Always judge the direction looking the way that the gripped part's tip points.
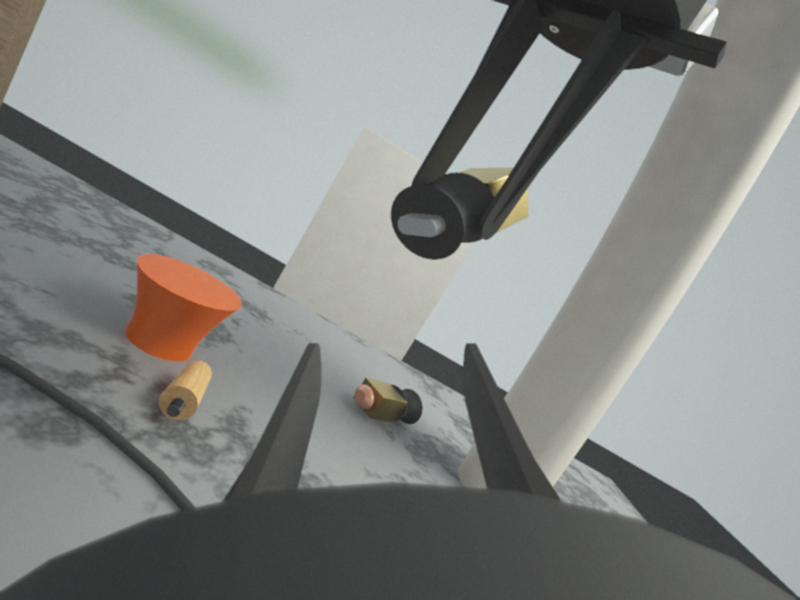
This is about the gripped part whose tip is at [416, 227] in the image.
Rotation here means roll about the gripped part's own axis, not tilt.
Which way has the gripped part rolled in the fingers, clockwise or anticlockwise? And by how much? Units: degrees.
clockwise, 23°
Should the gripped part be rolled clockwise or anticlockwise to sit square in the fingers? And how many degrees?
anticlockwise, 23°
